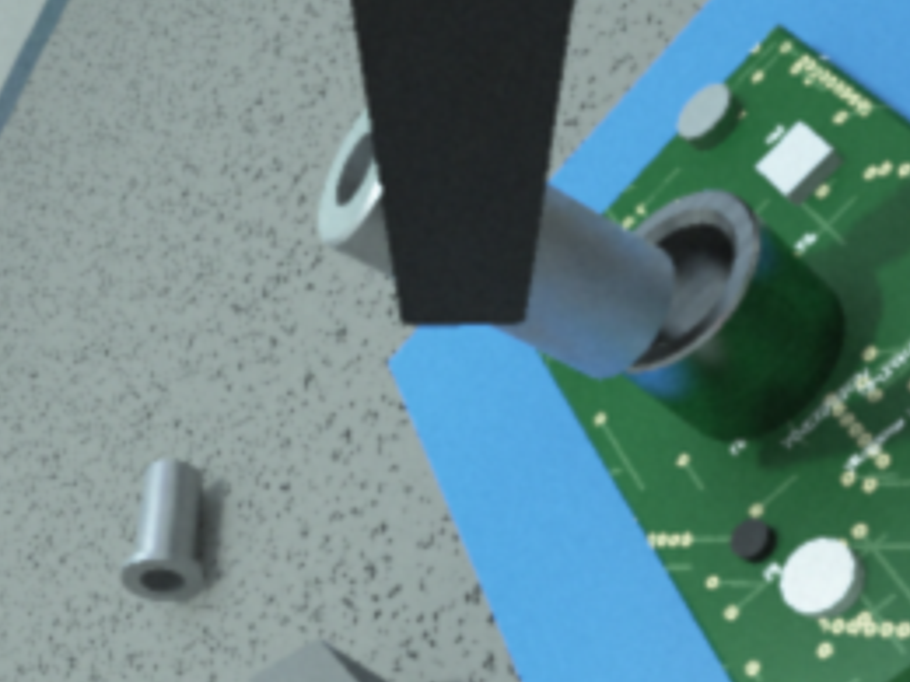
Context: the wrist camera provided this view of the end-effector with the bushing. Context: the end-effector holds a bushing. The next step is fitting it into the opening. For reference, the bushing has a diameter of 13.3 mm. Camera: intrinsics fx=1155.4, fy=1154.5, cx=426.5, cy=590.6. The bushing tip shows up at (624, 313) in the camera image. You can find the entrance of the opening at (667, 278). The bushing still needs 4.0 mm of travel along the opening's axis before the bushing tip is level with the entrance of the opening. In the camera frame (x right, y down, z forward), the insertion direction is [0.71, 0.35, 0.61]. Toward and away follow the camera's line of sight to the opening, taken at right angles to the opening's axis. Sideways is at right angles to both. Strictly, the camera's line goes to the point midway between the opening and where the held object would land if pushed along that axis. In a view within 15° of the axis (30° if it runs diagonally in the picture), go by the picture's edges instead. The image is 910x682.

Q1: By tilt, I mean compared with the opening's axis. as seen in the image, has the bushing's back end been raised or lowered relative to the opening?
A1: it's been lowered.

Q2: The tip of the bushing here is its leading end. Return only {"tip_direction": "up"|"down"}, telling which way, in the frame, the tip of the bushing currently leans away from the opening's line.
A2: {"tip_direction": "up"}

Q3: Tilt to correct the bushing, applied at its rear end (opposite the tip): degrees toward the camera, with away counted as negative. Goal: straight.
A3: 5°

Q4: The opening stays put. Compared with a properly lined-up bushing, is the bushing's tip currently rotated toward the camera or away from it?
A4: The tip is rotated 5° toward the camera.
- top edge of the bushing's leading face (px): (663, 250)
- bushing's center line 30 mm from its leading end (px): (355, 168)
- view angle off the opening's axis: 51°
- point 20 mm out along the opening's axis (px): (534, 162)
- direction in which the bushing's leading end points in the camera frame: [0.83, 0.28, 0.49]
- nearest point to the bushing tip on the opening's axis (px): (643, 257)
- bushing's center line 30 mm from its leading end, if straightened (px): (395, 128)
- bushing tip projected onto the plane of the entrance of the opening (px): (648, 333)
